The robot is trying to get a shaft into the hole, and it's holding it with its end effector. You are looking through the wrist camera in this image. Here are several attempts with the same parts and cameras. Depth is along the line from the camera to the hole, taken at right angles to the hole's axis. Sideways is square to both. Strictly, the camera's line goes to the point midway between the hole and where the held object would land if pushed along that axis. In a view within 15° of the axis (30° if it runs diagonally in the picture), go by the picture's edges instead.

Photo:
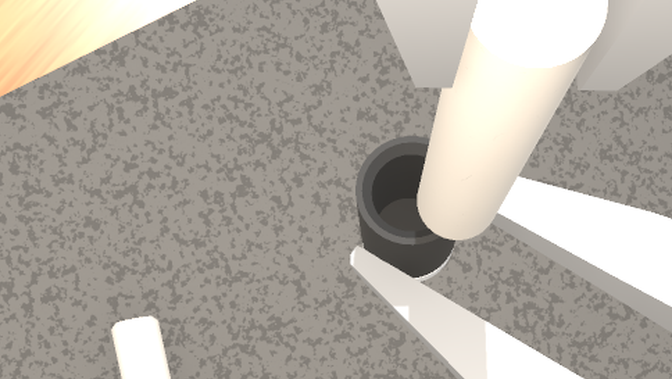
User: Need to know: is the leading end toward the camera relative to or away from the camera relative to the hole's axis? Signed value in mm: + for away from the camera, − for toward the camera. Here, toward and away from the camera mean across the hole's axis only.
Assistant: -1.7
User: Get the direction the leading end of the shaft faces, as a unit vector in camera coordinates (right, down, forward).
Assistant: [0.00, 0.13, 0.99]

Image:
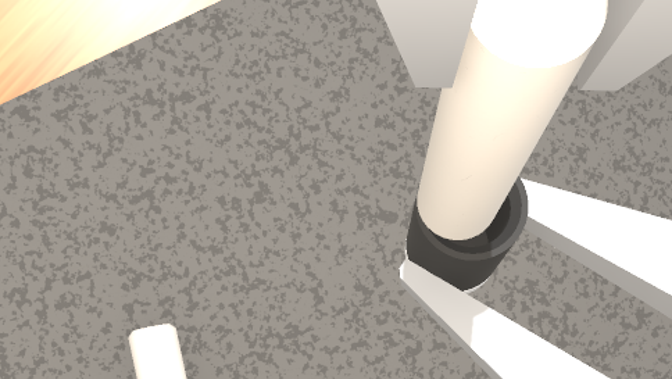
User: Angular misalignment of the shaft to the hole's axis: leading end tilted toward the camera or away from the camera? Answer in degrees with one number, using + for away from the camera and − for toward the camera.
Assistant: 0
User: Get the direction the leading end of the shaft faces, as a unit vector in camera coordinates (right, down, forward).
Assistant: [0.00, 0.13, 0.99]

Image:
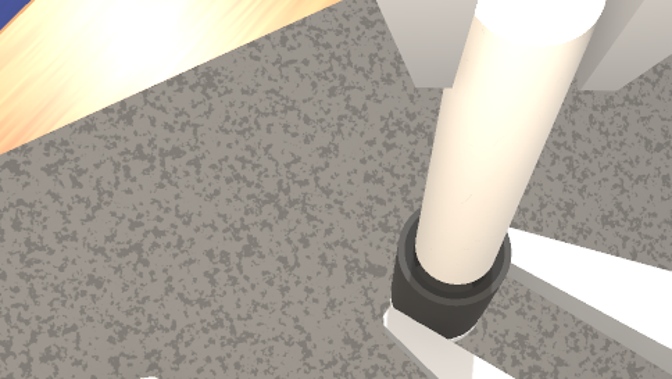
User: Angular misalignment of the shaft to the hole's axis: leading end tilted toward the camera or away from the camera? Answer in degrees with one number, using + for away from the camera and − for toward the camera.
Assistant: -4
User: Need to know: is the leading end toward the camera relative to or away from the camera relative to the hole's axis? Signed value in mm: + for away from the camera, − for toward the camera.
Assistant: 0.0
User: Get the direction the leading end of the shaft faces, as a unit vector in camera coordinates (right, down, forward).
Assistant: [-0.01, 0.28, 0.96]

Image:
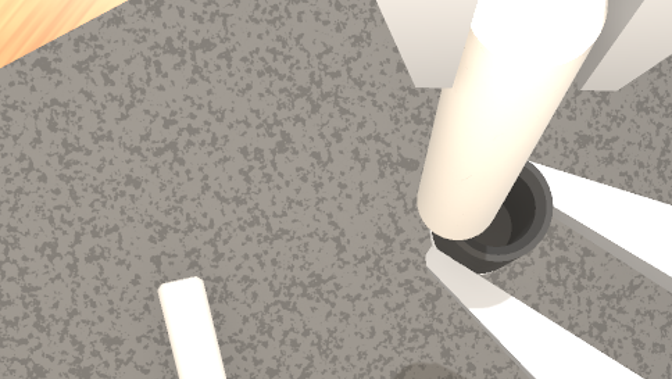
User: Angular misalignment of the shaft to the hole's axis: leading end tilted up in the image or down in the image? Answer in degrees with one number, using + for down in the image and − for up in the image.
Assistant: 8
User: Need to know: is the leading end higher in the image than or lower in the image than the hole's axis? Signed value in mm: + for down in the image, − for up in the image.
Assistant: 0.2
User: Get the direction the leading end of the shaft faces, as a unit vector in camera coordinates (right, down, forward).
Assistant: [0.00, 0.13, 0.99]

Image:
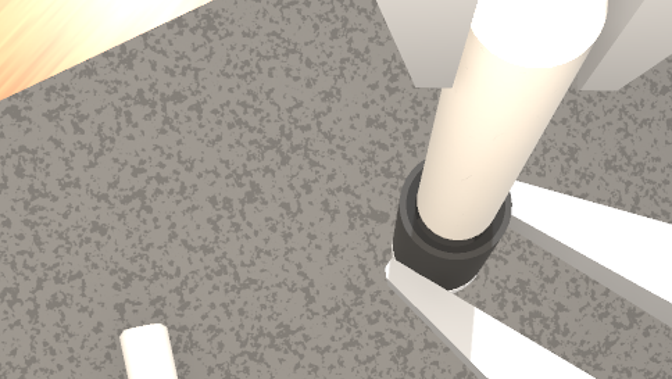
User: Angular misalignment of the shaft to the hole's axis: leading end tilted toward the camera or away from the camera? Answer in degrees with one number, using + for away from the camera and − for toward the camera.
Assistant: 0
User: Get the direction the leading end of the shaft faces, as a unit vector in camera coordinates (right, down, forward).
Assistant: [0.00, 0.13, 0.99]

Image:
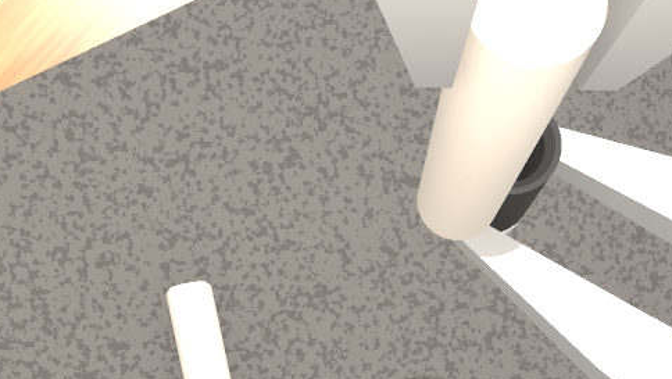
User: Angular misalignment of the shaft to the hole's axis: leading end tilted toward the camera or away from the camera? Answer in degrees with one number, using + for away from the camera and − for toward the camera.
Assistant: 0
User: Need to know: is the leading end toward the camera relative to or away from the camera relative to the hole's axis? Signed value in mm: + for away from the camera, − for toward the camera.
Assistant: -21.8
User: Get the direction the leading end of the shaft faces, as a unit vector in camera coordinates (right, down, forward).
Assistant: [0.00, 0.13, 0.99]

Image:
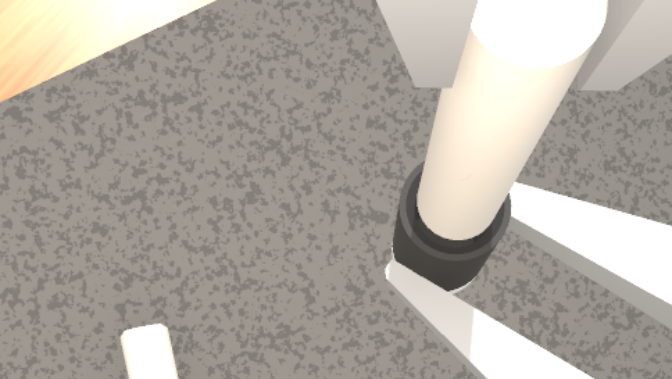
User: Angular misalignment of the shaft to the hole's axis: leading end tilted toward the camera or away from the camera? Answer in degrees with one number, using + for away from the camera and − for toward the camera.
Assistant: 0
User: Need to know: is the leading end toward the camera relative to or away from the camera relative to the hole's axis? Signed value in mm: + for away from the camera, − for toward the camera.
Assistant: 0.0
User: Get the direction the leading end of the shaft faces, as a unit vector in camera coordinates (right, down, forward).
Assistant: [0.00, 0.13, 0.99]

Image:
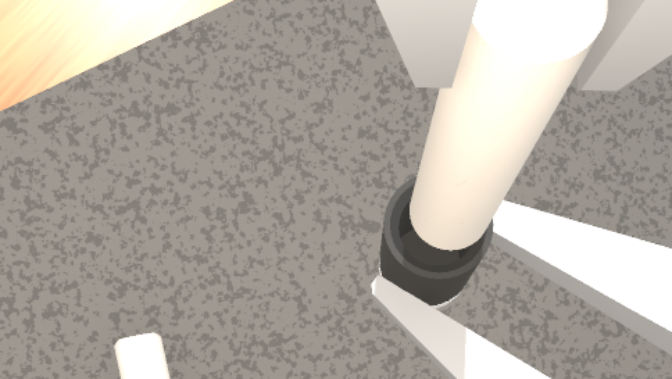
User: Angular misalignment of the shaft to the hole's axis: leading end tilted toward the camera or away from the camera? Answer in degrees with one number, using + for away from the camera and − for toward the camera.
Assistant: -2
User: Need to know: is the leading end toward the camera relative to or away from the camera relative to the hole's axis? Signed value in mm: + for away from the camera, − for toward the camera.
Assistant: 1.2
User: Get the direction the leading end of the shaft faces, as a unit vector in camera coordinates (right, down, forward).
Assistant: [-0.02, 0.17, 0.99]
